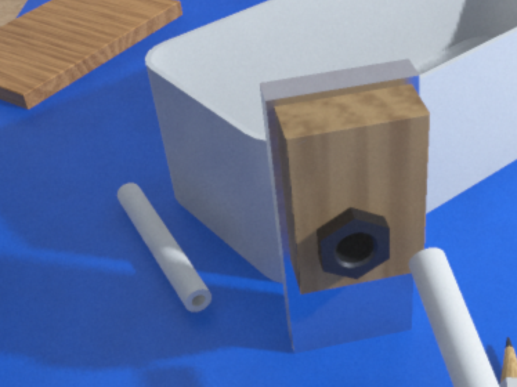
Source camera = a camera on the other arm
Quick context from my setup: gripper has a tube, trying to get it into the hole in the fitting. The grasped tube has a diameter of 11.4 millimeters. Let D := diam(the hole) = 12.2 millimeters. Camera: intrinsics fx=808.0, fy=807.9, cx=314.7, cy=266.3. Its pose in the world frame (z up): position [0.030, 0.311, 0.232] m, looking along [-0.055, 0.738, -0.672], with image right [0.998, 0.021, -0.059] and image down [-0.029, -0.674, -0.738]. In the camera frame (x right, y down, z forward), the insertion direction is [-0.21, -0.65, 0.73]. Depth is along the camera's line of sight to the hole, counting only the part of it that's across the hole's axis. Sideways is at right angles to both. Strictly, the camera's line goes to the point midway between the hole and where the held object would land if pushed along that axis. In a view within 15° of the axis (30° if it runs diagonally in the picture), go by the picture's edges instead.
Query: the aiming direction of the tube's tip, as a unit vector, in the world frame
[-0.23, 0.96, 0.19]
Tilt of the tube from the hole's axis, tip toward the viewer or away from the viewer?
Toward
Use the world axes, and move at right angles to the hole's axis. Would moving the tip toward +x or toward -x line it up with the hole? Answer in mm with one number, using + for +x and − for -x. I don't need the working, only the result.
-19
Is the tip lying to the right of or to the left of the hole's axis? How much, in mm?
18 mm right
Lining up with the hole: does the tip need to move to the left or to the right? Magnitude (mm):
18 mm left
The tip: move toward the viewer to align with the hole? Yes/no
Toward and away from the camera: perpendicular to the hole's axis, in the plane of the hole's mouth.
Yes
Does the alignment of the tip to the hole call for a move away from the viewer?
No
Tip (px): (426, 260)
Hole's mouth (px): (355, 250)
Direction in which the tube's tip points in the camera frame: [-0.22, -0.77, 0.59]
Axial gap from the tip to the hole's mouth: 8 mm
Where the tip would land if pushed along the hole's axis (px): (418, 242)
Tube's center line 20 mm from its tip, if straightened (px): (448, 304)
